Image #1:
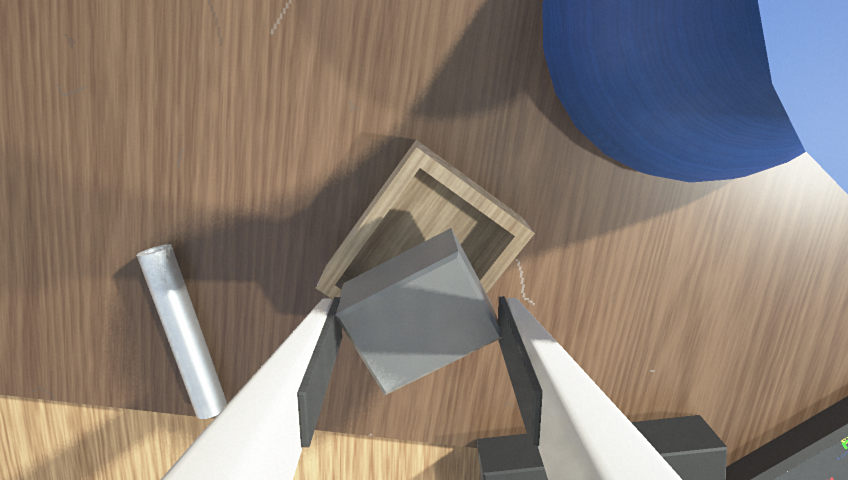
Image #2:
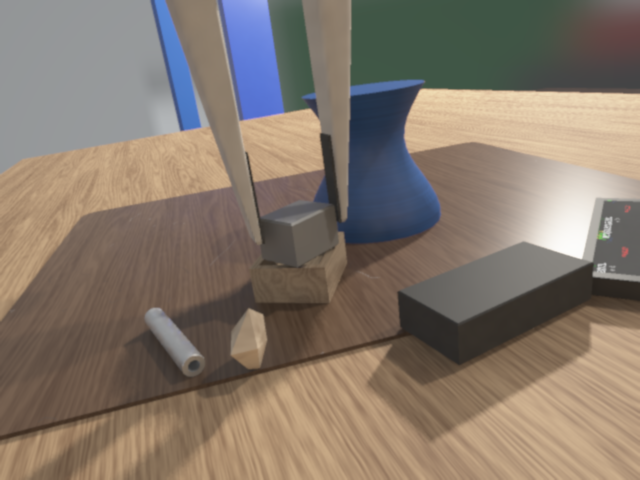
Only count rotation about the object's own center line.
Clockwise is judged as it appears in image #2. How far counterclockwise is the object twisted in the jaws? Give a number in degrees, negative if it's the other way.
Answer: 28
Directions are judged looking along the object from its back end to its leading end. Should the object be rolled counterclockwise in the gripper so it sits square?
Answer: No
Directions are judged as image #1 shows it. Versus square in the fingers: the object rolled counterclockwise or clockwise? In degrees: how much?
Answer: Counterclockwise, 28°
